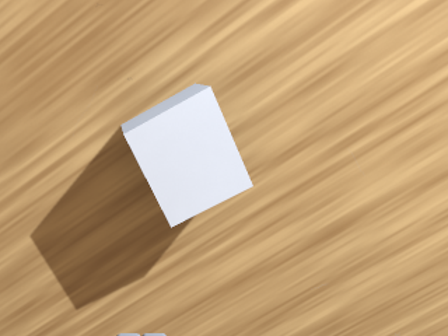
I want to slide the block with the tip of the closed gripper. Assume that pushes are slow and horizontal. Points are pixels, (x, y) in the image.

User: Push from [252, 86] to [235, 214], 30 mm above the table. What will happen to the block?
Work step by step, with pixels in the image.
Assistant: In the image, it goes mostly down.
The center of mass is at [183, 153]. Projected to the push's height, it's at [187, 158].
The push's line passes right of the center of mass.
Pushing down, right of the center of mass, turns it clockwise.
Answer: It slides, and turns clockwise by about 25° (seen from above).
